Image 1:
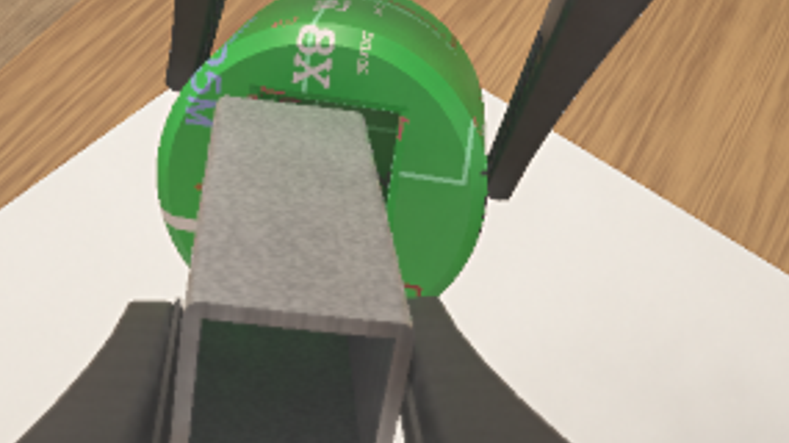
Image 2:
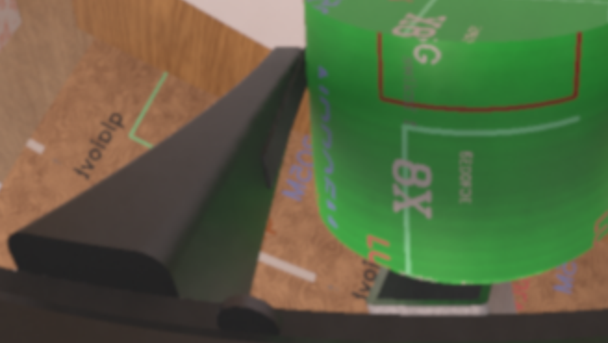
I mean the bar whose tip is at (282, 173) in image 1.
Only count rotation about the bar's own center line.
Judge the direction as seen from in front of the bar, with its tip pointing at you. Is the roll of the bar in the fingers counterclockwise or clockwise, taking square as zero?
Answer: Counterclockwise
